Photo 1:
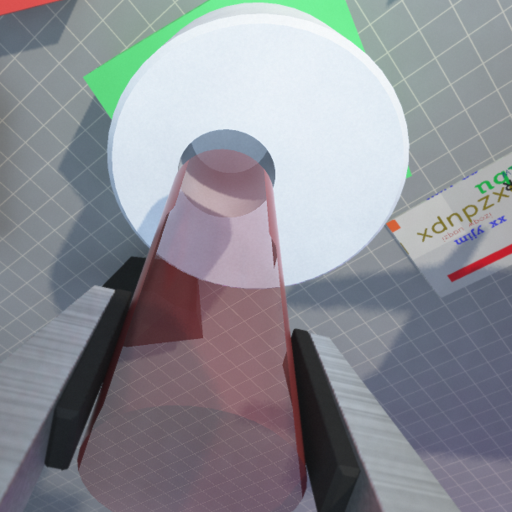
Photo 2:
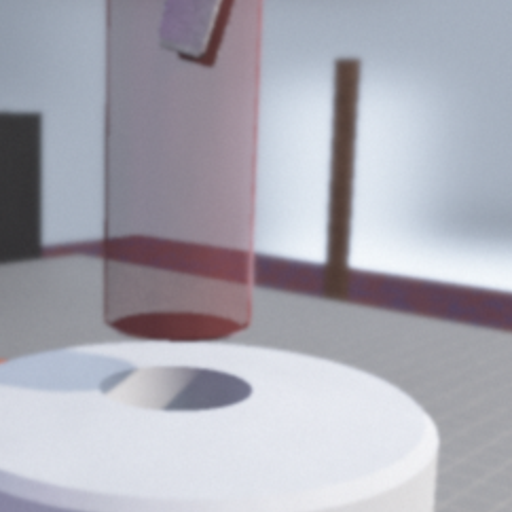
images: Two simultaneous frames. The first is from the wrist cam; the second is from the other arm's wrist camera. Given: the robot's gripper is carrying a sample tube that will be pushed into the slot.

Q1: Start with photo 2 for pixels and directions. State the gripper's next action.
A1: It's lined up and straight, so slide it straight in.
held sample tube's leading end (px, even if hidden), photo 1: (222, 194)
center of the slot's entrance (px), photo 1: (226, 175)
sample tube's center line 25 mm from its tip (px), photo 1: (215, 262)
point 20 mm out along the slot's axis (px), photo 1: (221, 218)
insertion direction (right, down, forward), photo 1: [0.06, -0.46, 0.88]
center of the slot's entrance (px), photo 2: (175, 386)
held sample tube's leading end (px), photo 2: (177, 326)
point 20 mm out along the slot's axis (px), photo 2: (178, 261)
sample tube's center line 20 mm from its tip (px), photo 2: (179, 198)
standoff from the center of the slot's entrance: 9.7 mm
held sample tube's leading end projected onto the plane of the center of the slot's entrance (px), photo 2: (175, 386)
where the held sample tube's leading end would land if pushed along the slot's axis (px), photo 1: (224, 175)
